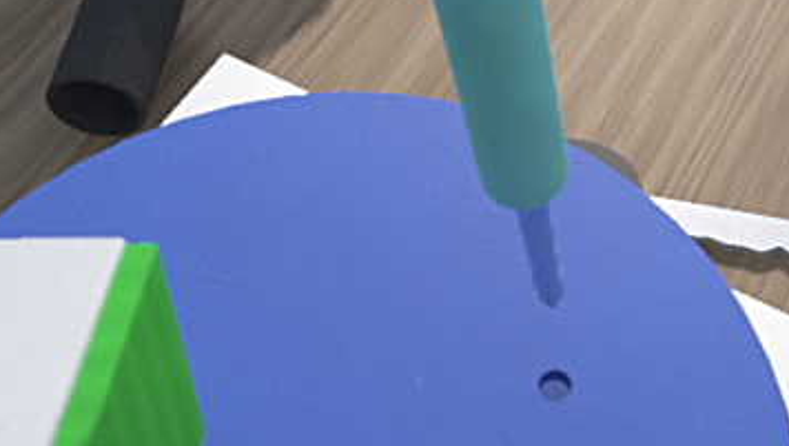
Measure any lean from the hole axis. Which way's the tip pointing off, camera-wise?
Away from the camera.
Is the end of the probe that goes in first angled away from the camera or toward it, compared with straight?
away
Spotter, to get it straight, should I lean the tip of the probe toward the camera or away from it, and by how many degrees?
Toward the camera, 7°
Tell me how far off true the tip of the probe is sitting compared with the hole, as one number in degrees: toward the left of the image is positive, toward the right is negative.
-6°
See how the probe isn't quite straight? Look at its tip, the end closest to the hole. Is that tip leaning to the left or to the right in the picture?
Right
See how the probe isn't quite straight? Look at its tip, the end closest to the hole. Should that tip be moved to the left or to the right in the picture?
Left
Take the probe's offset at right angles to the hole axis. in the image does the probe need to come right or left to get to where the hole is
right
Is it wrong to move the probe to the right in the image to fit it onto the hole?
No
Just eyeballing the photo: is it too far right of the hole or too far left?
It's too far left.
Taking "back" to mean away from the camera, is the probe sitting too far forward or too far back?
too far back
